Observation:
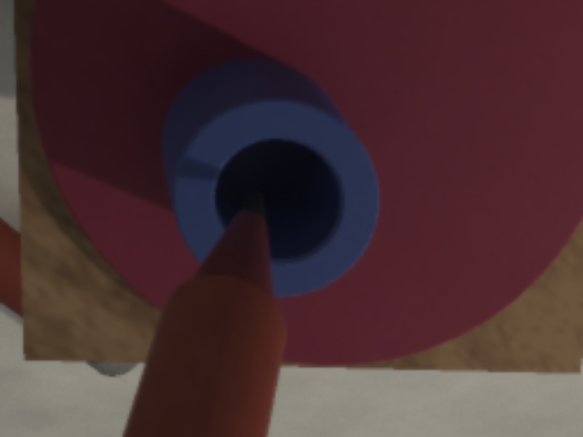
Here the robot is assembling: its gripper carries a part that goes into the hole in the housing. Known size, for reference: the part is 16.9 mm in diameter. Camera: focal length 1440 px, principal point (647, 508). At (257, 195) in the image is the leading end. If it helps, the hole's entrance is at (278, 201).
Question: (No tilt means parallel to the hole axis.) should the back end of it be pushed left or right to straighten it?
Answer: right
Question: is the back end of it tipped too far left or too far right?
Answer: left
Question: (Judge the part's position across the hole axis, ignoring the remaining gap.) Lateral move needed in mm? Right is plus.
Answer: 2.8 mm
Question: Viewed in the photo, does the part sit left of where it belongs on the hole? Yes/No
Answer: Yes
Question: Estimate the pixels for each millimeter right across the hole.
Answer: 6.3
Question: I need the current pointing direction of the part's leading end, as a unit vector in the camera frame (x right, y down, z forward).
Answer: [-0.08, -0.65, 0.75]
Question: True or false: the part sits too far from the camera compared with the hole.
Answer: False
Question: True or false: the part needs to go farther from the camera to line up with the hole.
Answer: True
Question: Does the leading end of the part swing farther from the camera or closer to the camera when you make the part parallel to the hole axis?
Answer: Farther
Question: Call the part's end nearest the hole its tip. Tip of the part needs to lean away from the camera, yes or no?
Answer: Yes
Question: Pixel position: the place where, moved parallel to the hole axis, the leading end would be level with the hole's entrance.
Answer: (254, 189)
